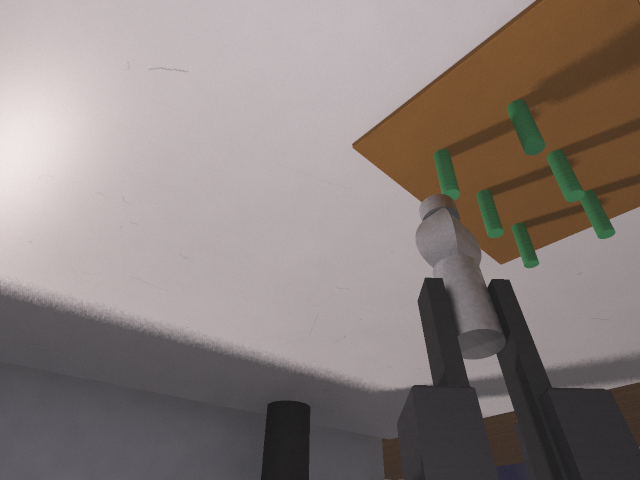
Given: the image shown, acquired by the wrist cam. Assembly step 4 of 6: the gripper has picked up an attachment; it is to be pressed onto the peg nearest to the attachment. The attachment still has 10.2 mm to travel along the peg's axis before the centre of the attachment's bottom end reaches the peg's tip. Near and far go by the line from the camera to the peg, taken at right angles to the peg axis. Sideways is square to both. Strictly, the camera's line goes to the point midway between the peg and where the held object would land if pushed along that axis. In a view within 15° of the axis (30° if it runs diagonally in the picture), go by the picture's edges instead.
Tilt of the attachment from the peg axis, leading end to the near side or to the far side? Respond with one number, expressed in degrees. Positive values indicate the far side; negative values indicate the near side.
11

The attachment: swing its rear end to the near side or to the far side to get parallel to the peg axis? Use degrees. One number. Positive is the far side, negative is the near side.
11

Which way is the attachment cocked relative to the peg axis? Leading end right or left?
left

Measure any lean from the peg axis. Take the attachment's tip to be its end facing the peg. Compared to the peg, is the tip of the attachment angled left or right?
Left.

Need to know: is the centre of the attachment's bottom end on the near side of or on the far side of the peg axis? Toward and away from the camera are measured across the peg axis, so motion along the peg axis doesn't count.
near side

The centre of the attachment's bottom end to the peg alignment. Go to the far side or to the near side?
far side

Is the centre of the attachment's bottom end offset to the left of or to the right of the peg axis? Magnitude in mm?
left, 7 mm

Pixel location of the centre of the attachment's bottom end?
[436, 208]

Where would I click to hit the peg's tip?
[451, 195]

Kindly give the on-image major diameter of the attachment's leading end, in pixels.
37 px

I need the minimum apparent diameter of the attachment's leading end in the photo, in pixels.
27 px

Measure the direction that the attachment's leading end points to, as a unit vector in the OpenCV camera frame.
[0.03, -0.67, 0.74]

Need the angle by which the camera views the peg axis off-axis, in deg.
49°

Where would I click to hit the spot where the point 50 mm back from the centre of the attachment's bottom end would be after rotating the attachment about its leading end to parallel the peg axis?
[458, 316]

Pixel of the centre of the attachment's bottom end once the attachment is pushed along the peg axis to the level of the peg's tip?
[433, 190]
